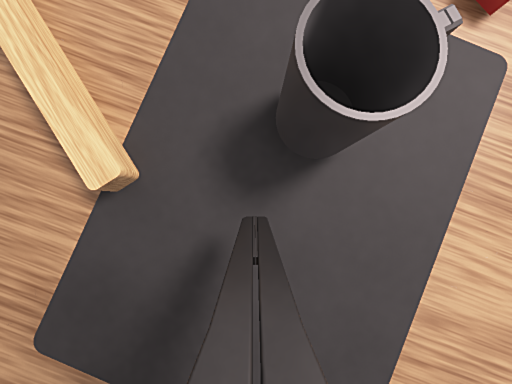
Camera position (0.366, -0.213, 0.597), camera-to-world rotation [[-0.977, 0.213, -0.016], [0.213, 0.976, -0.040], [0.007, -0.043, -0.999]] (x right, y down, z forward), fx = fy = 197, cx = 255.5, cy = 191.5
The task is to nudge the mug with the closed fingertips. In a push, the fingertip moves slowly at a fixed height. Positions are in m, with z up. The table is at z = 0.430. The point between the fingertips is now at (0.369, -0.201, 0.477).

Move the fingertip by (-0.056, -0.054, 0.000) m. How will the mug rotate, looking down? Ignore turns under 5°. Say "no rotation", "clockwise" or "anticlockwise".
no rotation

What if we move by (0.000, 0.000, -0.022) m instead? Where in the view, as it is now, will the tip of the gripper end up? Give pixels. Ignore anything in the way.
(254, 217)

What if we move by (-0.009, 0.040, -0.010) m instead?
(282, 275)

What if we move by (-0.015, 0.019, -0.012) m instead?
(283, 242)
